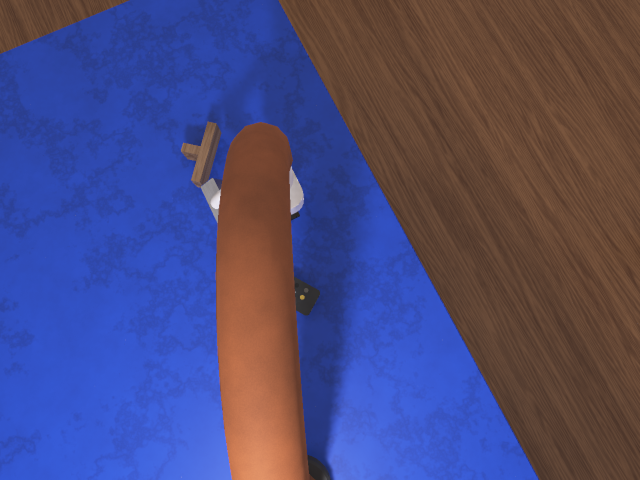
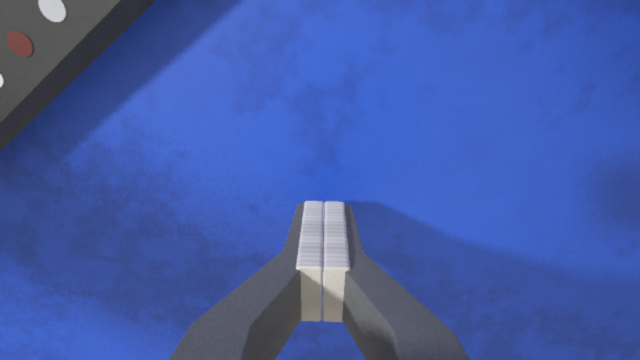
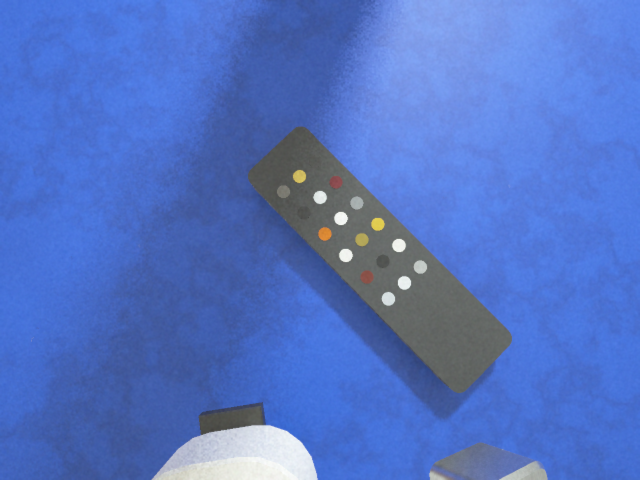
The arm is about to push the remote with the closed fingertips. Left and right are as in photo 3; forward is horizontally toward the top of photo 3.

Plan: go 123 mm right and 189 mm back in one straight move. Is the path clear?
No
